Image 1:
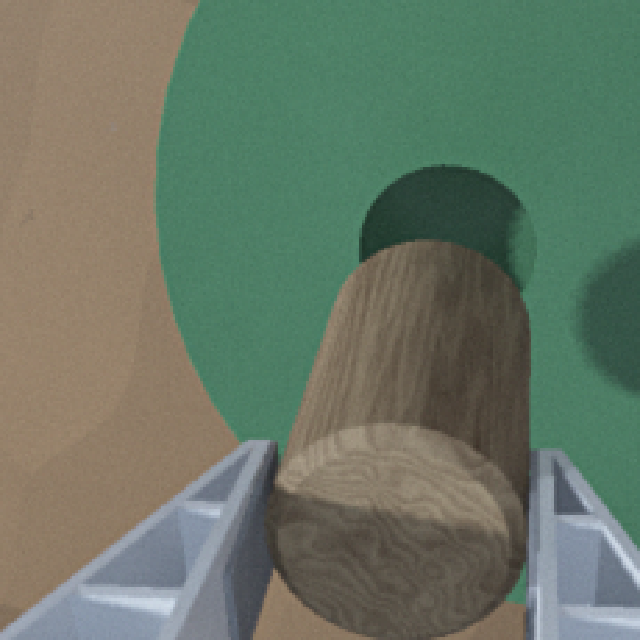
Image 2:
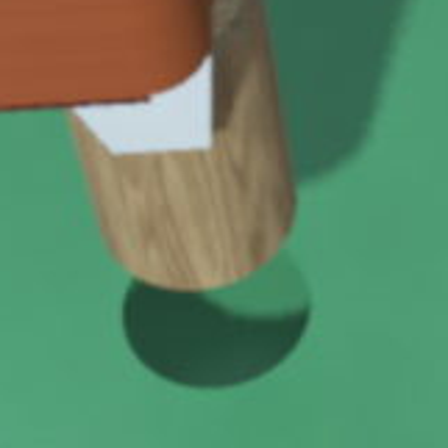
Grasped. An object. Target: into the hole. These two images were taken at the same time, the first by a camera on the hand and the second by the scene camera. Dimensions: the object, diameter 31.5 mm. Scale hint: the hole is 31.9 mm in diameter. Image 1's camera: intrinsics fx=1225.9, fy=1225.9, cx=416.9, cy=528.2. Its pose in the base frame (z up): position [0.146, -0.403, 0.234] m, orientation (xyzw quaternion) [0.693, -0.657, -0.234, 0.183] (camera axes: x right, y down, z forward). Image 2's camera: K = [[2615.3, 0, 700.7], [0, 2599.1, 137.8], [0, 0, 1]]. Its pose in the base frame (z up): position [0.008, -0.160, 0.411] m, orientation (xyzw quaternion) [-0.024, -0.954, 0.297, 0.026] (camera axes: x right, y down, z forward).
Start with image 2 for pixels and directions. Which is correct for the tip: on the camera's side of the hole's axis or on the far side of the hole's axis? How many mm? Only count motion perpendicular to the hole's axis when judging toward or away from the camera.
camera's side, 1 mm

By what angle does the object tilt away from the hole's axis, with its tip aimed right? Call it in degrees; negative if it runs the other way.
0

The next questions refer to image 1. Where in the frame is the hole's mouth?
(447, 253)

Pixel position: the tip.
(431, 331)

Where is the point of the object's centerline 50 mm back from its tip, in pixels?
(401, 503)

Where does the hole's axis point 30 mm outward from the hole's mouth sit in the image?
(435, 325)

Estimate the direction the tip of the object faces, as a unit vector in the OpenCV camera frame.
[0.08, -0.56, 0.82]

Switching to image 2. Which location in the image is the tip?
(199, 213)

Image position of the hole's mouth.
(217, 307)

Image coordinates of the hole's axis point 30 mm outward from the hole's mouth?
(195, 211)

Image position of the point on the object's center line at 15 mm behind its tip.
(188, 160)

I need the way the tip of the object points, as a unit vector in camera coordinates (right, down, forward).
[-0.03, 0.57, 0.82]

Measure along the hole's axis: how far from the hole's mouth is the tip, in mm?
30 mm

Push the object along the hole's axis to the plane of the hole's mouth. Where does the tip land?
(221, 310)

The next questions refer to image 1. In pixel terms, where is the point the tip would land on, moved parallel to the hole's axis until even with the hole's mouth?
(443, 258)

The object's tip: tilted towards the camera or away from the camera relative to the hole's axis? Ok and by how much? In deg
0 deg
